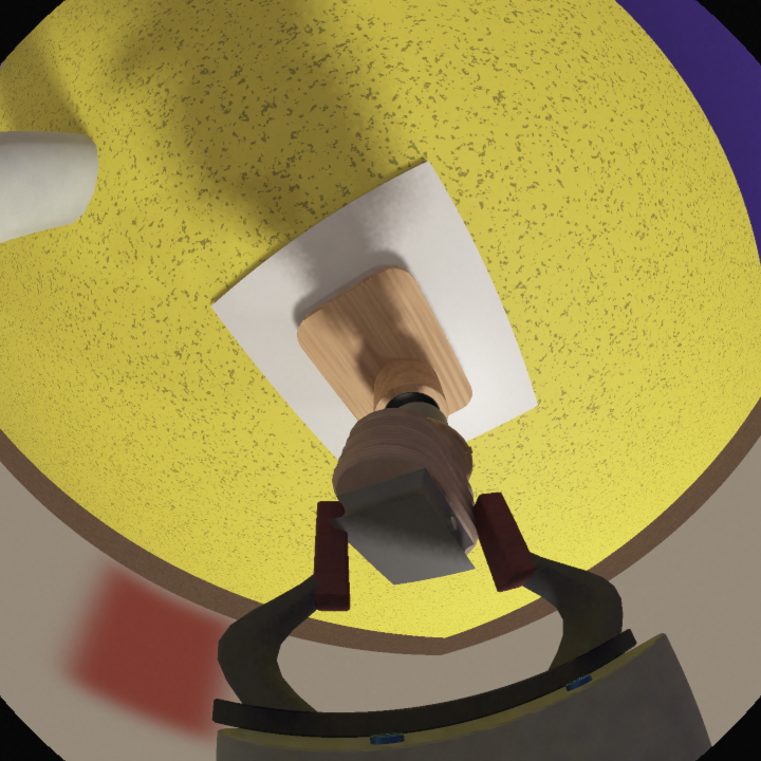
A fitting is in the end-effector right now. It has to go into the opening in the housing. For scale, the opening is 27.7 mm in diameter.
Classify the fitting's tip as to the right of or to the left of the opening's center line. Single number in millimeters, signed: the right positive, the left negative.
+2
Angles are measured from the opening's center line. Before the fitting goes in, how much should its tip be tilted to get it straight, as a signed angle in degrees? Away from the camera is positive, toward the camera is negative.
-6°
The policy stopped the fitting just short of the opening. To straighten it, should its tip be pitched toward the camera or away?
Its tip should be pitched toward the camera.
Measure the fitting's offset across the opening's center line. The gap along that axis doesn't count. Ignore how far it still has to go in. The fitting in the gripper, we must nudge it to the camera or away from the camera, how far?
Away from the camera, 8 mm.
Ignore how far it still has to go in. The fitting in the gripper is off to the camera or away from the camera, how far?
To the camera, 8 mm.
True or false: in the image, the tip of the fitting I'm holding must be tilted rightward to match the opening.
False
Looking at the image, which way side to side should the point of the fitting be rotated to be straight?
Left
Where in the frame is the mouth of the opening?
(411, 417)
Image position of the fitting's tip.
(418, 426)
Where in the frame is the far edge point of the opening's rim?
(415, 437)
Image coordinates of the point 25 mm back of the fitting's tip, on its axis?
(415, 463)
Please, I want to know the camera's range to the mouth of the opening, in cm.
15.5 cm
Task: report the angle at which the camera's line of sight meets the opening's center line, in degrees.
37
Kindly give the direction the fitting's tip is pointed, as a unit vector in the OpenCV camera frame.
[0.15, -0.41, 0.90]
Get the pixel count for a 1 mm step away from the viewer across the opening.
1.6
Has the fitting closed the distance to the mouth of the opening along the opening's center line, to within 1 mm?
No
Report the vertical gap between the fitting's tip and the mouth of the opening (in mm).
19
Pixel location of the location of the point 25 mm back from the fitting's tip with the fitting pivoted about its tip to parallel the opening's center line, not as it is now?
(425, 467)
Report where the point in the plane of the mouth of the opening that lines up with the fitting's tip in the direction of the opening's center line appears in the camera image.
(414, 402)
